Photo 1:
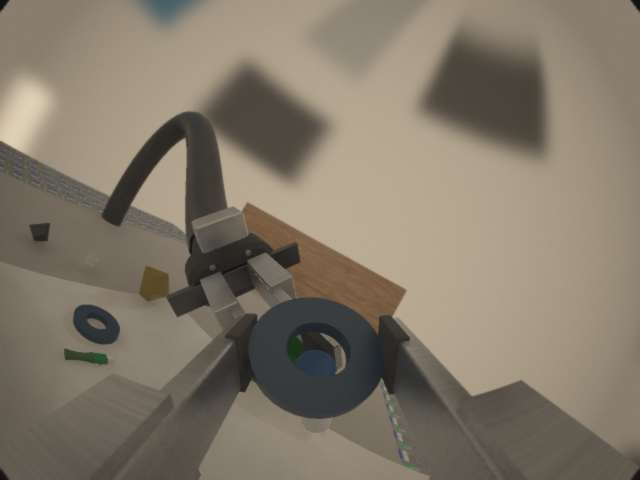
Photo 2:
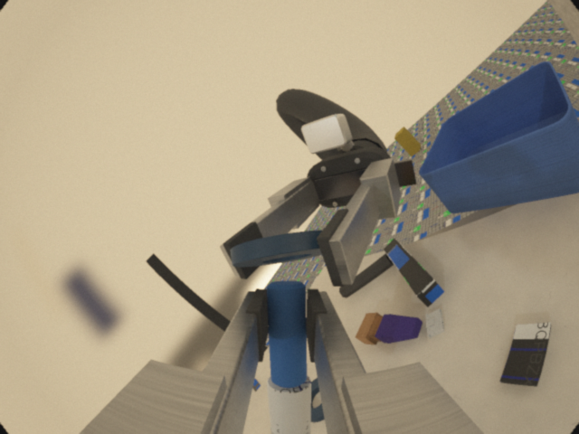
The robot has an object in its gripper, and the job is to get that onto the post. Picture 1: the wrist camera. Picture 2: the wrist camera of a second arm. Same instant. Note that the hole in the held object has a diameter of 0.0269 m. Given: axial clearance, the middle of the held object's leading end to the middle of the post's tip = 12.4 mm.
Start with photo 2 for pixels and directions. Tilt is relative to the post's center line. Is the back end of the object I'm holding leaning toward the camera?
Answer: No.
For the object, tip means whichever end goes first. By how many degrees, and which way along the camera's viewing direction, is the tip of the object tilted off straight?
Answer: 6.3° toward the camera
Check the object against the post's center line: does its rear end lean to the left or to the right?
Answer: Left
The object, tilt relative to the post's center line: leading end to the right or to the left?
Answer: Right
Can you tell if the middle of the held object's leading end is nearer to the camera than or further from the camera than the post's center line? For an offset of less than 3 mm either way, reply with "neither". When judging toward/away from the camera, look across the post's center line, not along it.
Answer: neither
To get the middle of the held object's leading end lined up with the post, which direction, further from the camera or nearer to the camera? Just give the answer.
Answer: Nearer
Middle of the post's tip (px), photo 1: [315, 365]
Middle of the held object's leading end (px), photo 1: [315, 356]
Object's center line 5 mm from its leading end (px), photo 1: [317, 351]
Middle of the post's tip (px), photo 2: [286, 282]
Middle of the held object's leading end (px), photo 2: [286, 258]
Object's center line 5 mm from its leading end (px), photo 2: [285, 249]
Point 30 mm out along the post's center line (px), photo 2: [284, 225]
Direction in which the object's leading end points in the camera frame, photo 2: [0.16, 0.95, -0.26]
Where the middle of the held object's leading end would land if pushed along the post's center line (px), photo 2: [287, 282]
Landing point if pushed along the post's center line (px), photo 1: [316, 368]
